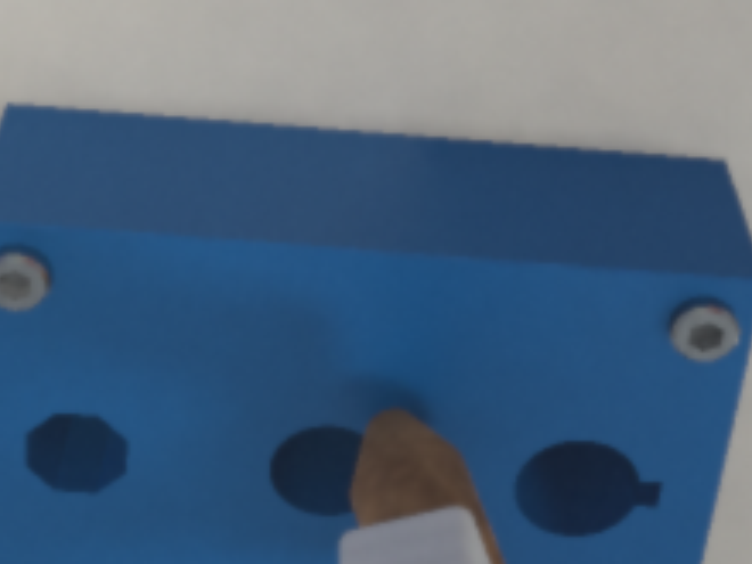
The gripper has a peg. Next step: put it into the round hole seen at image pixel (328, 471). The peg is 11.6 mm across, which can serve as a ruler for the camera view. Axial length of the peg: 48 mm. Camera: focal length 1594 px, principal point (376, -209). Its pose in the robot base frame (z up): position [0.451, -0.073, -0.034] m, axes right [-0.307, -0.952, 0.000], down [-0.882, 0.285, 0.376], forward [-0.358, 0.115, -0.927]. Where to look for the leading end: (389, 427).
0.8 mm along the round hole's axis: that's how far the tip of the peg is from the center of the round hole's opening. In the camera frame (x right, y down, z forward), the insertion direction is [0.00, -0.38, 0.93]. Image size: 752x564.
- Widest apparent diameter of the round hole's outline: 117 px
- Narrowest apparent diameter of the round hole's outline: 90 px
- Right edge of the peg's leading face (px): (412, 422)
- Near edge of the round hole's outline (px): (328, 425)
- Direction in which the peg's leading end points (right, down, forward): [-0.26, -0.43, 0.87]
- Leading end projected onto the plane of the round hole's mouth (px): (388, 421)
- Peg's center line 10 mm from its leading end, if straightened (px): (389, 505)
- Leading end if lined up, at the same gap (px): (327, 477)

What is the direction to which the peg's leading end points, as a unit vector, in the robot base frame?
[0.15, 0.23, -0.96]

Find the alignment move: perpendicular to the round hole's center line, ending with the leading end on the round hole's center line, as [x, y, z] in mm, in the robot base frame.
[-4.4, 8.0, 0.0]

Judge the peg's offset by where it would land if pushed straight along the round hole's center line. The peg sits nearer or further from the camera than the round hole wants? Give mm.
Nearer, 7 mm.

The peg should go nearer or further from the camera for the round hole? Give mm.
Further, 7 mm.

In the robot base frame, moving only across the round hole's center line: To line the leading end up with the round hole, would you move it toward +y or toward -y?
+y

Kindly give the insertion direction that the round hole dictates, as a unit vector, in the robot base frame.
[0.00, 0.00, -1.00]

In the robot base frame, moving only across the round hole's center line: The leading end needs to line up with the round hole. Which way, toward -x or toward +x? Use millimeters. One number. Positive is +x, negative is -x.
-4

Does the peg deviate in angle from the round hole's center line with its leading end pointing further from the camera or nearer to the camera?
Nearer

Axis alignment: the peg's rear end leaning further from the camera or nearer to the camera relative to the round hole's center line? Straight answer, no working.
Further
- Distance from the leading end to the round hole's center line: 9 mm
